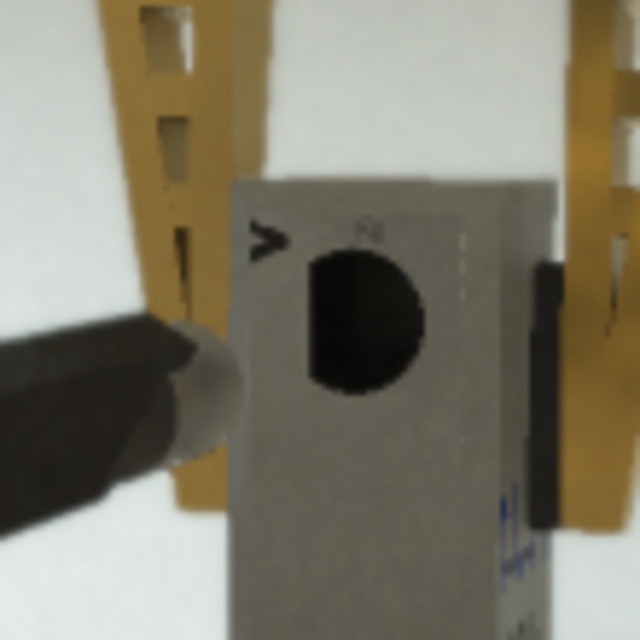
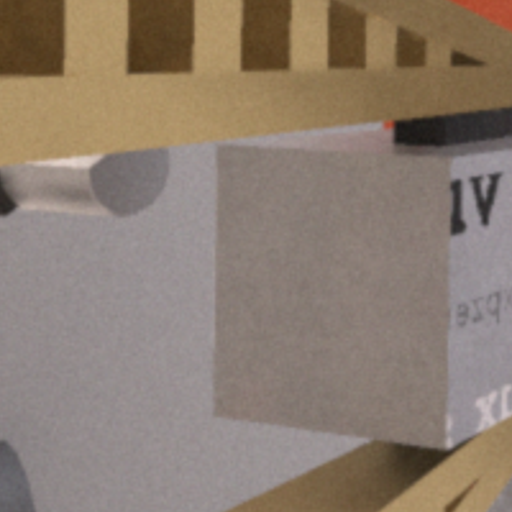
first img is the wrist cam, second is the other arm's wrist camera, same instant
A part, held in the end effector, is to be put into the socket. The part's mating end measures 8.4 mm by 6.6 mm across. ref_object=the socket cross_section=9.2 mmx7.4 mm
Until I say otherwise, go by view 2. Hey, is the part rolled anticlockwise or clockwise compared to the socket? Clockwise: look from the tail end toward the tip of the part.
Clockwise
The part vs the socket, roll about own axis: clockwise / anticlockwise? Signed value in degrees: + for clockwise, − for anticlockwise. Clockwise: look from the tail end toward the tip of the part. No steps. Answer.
+31
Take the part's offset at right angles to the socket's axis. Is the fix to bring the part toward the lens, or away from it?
Toward the lens, 1.9 mm.
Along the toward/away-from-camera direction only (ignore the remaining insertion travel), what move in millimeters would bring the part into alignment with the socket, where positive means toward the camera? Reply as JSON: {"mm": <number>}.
{"mm": 1.9}
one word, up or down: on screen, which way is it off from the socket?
up
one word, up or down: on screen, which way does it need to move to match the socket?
down
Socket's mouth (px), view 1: (352, 321)
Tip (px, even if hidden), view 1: (180, 389)
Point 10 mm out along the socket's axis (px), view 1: (309, 332)
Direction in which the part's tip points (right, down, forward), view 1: [0.31, -0.04, 0.95]
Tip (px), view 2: (131, 166)
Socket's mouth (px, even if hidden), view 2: (284, 256)
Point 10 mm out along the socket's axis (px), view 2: (180, 246)
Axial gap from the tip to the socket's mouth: 18.2 mm
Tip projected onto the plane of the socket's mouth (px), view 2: (312, 178)
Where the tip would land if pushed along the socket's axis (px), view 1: (270, 364)
